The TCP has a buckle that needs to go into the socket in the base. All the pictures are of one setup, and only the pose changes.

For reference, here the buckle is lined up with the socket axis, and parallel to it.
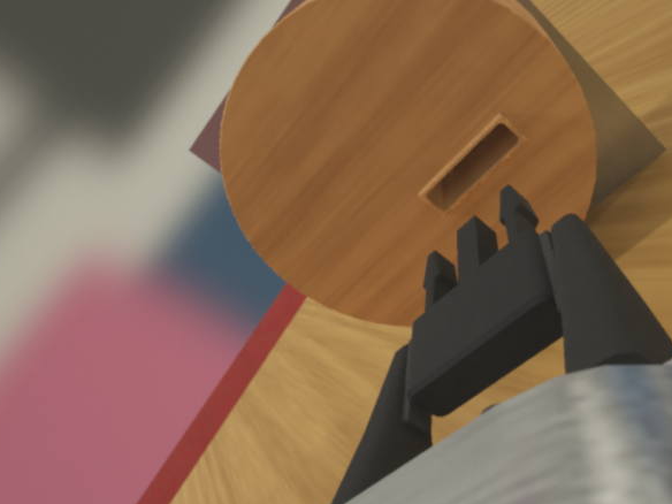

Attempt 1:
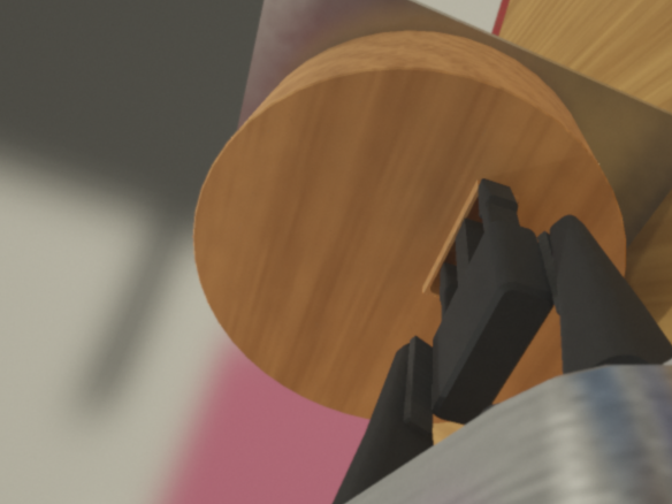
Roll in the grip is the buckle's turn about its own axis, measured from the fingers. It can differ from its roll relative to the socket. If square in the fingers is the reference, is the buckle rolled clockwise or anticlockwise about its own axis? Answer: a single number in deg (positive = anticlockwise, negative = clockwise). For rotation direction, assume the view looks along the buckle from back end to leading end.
23
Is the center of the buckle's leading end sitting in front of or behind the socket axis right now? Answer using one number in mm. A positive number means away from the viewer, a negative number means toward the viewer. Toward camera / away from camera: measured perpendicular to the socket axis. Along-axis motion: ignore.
-6.6
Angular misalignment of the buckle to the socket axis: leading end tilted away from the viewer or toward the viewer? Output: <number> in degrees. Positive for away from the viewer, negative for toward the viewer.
0
